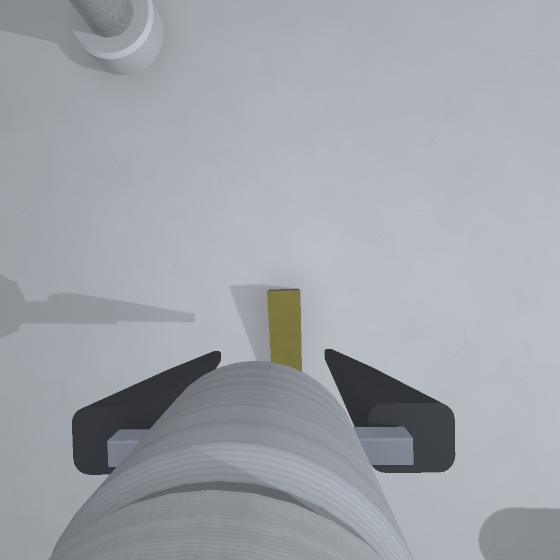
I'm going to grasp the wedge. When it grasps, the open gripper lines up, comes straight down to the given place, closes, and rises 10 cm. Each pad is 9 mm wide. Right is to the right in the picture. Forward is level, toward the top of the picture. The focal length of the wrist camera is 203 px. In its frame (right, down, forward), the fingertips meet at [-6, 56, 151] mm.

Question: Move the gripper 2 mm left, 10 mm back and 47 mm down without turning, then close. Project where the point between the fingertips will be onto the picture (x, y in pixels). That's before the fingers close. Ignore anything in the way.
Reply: [273, 346]

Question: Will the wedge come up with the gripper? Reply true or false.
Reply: false

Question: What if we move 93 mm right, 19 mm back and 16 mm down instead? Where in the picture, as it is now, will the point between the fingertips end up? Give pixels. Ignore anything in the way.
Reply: [387, 371]

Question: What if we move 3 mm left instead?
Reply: [269, 355]
